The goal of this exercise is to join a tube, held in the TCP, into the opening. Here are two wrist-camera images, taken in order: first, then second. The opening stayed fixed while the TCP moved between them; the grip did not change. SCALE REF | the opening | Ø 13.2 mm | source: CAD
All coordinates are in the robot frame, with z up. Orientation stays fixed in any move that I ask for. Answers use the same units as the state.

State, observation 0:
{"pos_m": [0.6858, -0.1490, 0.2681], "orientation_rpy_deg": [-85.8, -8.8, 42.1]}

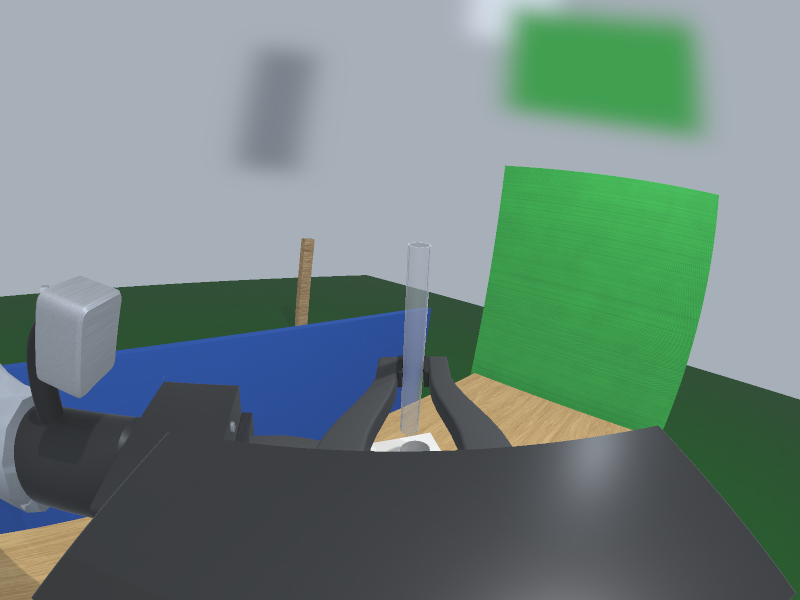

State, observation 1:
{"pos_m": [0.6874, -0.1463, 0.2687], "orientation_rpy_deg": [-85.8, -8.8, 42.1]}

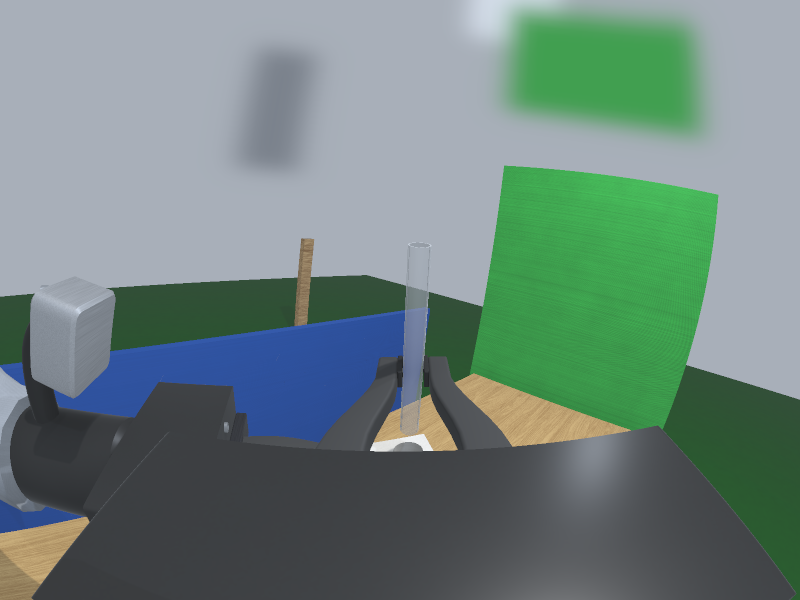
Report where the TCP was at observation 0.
[0.6858, -0.1490, 0.2681]
